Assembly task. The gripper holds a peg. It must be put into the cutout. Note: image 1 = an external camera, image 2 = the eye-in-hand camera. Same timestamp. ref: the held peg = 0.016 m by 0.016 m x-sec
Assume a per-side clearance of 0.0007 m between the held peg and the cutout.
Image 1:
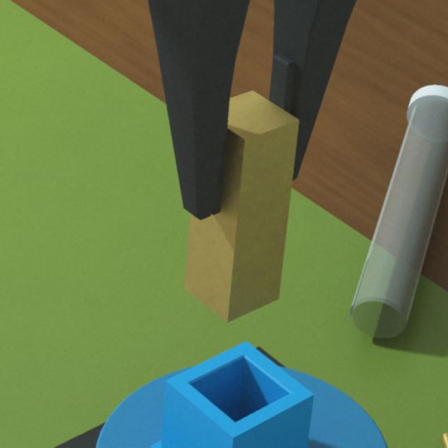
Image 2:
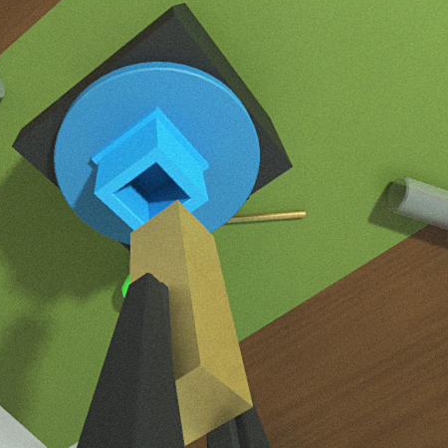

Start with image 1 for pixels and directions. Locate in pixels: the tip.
(231, 294)

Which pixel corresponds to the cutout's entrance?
(240, 387)

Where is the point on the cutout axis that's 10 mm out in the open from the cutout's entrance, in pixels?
(243, 355)

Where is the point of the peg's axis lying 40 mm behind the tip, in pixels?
(245, 151)

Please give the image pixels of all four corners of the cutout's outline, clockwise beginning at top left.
(189, 382), (244, 355), (289, 392), (235, 421)

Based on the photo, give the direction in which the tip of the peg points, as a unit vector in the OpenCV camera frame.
[-0.14, 0.86, 0.49]

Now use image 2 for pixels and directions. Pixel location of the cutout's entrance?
(152, 196)

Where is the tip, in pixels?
(172, 234)

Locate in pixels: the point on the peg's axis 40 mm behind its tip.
(186, 361)

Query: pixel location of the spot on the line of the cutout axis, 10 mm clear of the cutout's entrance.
(152, 215)

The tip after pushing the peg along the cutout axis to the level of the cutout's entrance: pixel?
(168, 186)

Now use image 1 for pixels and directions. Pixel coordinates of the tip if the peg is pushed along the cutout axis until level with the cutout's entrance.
(224, 373)

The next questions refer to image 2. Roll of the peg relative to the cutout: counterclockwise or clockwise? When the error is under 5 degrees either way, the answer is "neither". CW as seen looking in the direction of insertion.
neither

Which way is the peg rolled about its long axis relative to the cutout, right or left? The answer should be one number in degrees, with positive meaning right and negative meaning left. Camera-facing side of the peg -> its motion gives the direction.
0

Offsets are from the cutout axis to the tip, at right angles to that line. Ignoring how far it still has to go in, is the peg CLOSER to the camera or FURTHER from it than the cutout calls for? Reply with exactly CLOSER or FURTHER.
CLOSER

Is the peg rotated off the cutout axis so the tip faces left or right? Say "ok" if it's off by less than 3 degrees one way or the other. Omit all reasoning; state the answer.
ok

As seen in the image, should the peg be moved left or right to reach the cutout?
Left

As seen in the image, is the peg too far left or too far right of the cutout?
Too far right
